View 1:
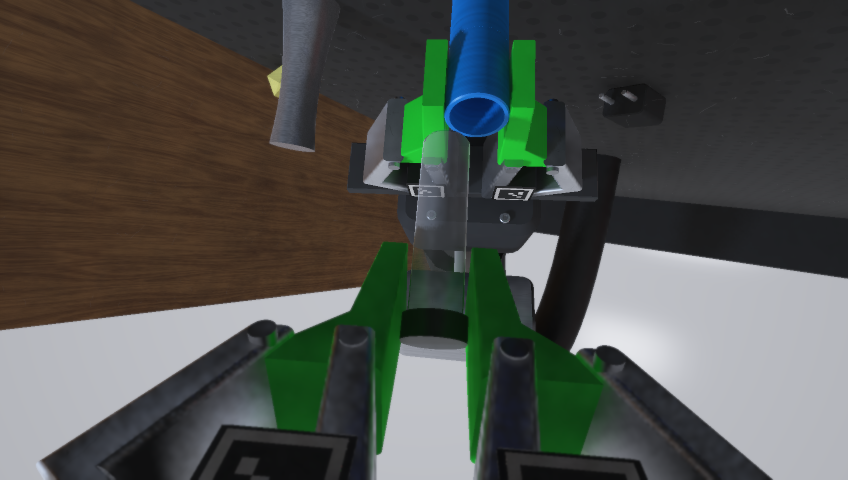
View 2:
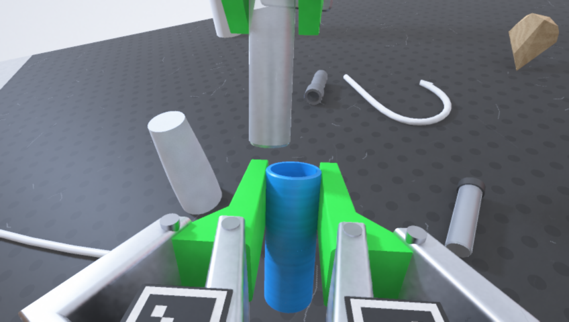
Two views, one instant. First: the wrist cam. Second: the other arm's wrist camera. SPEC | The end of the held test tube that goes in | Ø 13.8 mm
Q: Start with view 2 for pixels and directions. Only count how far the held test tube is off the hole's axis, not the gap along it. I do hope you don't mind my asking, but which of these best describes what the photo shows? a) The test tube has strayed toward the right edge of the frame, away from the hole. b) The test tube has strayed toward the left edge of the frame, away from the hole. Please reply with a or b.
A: b
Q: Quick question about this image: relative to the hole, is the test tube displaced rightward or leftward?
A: It's displaced leftward.
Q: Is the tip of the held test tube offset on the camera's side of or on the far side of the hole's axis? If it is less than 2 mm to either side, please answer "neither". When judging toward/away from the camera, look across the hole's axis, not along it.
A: neither
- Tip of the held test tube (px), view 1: [446, 143]
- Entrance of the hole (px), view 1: [476, 117]
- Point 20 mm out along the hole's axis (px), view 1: [474, 174]
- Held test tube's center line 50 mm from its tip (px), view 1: [435, 310]
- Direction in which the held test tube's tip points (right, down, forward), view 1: [0.08, -0.91, 0.40]
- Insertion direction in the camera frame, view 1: [0.08, -0.91, 0.40]
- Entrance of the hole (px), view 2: [293, 169]
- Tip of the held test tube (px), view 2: [269, 143]
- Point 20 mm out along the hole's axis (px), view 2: [296, 111]
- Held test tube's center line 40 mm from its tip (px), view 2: [272, 13]
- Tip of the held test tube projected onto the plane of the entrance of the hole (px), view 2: [269, 168]
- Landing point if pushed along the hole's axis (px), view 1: [448, 118]
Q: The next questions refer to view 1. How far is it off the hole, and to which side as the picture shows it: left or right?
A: 8.5 mm to the left
